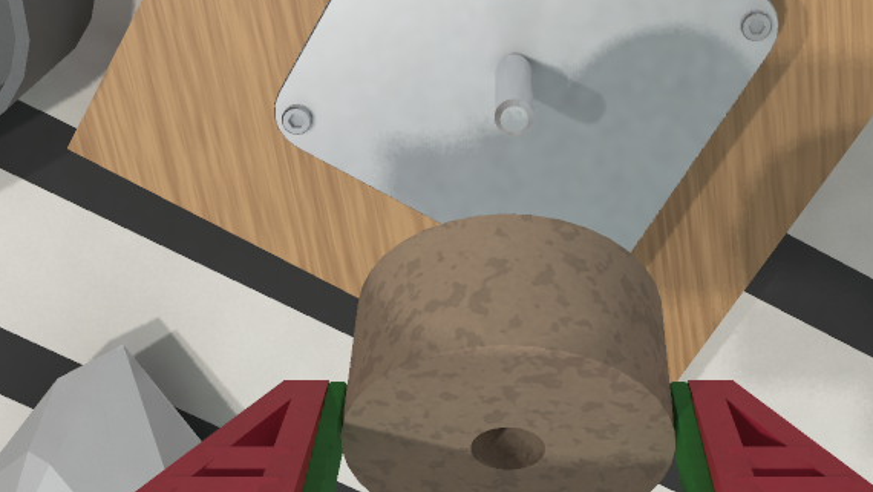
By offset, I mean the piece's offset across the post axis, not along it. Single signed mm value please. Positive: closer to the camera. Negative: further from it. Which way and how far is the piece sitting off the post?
3.0
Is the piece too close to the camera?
Yes.
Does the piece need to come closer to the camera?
No.
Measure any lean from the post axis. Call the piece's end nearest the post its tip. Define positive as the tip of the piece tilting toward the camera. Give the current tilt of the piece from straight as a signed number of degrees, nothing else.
22
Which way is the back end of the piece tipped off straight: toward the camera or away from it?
The back end is tipped away from the camera.
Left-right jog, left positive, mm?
-0.8 mm
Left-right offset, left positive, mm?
0.8 mm
